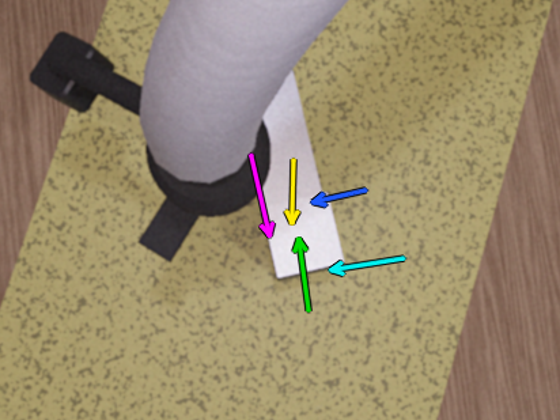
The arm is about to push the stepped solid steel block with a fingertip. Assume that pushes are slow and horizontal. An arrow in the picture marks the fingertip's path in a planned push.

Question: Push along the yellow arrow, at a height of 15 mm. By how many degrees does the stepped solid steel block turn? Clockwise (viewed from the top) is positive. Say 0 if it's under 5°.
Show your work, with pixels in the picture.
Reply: The push goes from [293, 160] to [291, 222].
In the picture, it goes mostly down.
The center of mass is at [293, 204].
The push's line passes through the center of mass.
Pushing down, through the center of mass, slides it with almost no turn.
Answer: 0
